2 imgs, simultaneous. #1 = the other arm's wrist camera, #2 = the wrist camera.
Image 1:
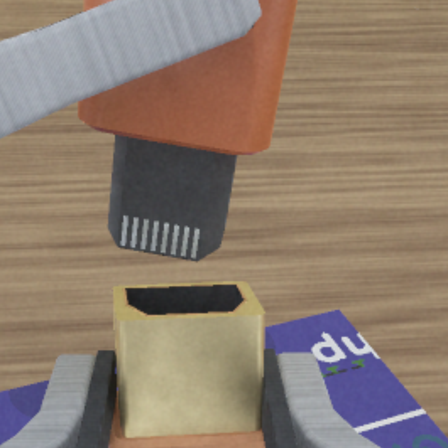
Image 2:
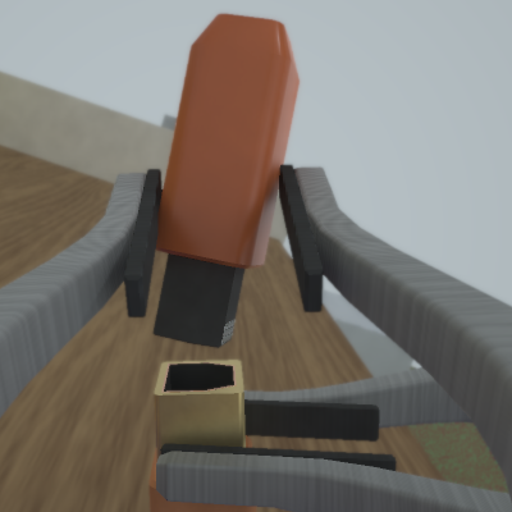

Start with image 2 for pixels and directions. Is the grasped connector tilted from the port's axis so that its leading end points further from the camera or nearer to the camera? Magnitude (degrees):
Nearer, 6°

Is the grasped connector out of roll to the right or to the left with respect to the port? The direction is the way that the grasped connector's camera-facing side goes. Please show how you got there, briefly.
Across its leading end, its midline runs from (164, 330) to (225, 344)
Matched to the port, that would run from (162, 331) to (226, 343)
So it's rolled about 13° to the left
So: Left

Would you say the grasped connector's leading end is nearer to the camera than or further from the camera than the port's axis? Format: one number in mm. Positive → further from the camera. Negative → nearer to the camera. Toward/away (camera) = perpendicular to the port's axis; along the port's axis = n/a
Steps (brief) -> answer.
Image 2: leading end at (194, 337), port at (200, 376)
Image 1: leading end at (164, 235), port at (185, 299)
Let g be the gap along the axis, d the offset away from image 2's camera, and s the offset to the right in image 2
s ≈ -0.7 mm
In image 2 it looks 6.4 mm out along the axis: 0.94 g + 0.33 d = 6.4
In image 1 it looks -2.3 mm across the axis (right is positive): 0.99 d + 0.14 s = -2.3
Solving: g = 7.6 mm, d = -2.2 mm
So: -2.2

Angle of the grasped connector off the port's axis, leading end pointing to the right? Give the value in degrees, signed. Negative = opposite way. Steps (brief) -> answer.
Leading end at (194, 337)
50 mm back along its center line: (252, 42)
If it were straight, that would be at (183, 29)
The difference has a component of 70.2 px to the right
At about 6.17 px/mm, that's 70.2 / 6.17 = 11.4 mm
Its back end leans asin(11.4 / 50) = 13° that way, so its leading end points to the left
So: -13

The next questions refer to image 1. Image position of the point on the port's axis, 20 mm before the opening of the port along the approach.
(183, 122)

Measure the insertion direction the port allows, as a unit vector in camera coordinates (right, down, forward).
[0.01, 0.90, 0.44]

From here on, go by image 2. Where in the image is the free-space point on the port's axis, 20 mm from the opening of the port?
(195, 261)

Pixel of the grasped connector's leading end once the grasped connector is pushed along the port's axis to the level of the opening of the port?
(196, 380)

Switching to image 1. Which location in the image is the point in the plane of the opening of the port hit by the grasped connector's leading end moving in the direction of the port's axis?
(166, 298)
